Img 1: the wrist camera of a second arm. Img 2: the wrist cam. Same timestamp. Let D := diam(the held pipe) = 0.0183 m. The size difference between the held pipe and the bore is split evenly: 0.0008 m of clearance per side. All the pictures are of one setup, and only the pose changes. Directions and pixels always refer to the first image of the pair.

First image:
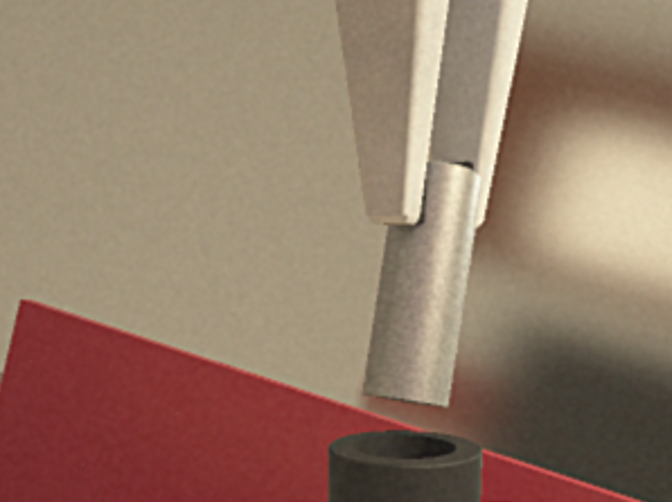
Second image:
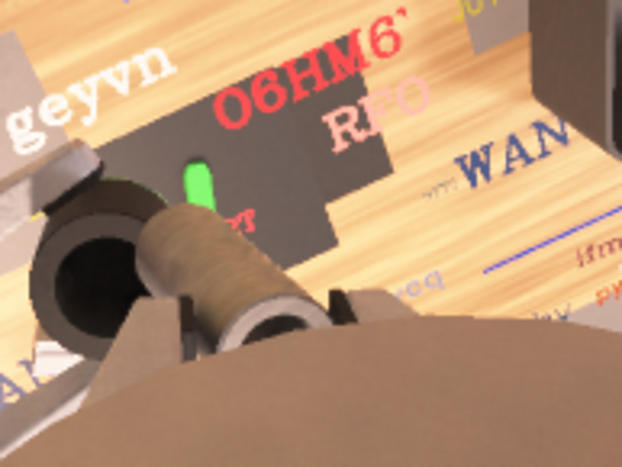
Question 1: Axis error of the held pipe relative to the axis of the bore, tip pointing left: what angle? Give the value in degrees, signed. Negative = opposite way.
8

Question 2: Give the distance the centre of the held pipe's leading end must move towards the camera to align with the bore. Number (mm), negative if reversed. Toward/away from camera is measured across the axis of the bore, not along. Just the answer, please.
16.6

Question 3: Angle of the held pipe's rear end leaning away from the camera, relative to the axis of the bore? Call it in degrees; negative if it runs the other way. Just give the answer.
12

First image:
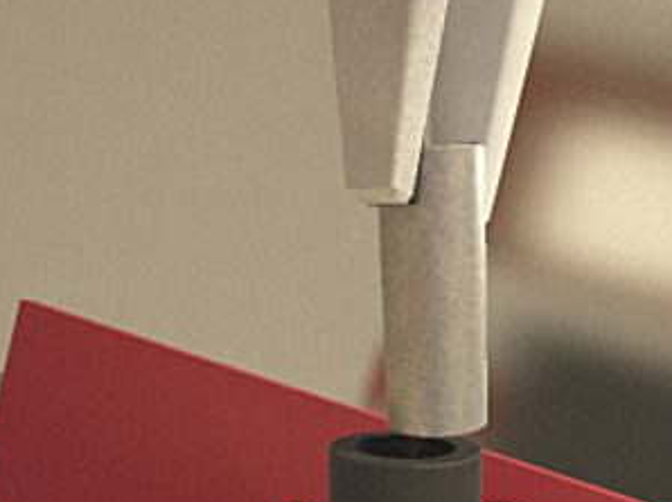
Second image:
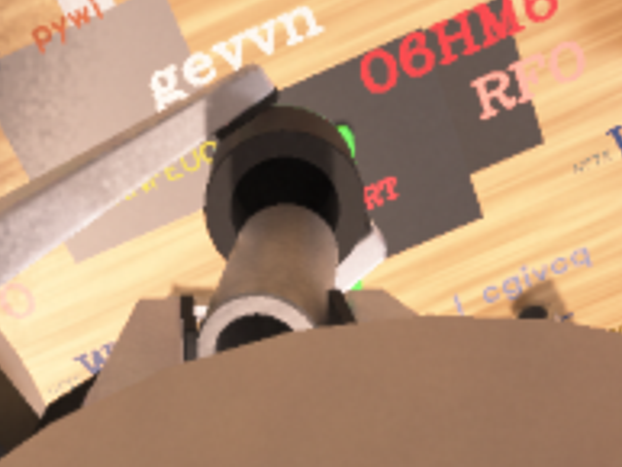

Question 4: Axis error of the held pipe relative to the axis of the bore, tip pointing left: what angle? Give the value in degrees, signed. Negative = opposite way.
-3

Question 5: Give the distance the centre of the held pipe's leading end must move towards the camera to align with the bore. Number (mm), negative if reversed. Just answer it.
-3.0

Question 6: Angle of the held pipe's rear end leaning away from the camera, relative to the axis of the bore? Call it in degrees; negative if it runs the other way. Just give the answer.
-5

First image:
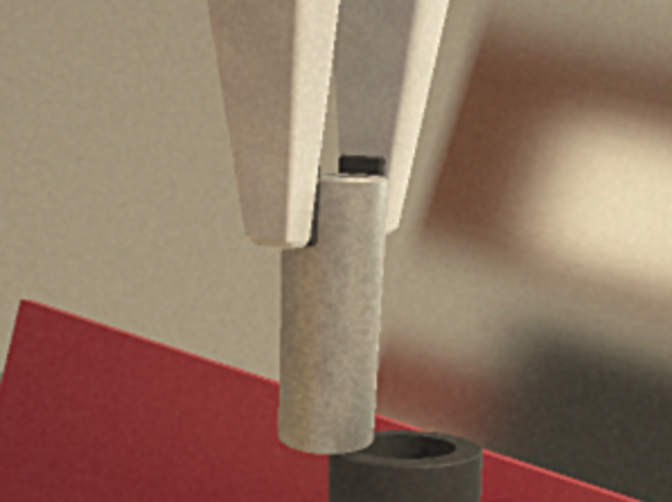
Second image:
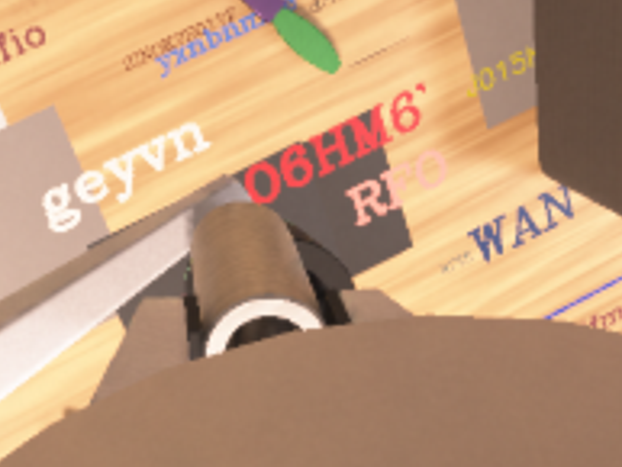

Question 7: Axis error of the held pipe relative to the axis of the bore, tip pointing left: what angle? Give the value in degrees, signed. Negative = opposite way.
2

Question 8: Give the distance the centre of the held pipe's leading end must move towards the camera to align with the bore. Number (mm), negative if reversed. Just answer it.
0.9

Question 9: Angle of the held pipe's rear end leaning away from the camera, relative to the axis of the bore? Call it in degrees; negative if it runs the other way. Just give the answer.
-8
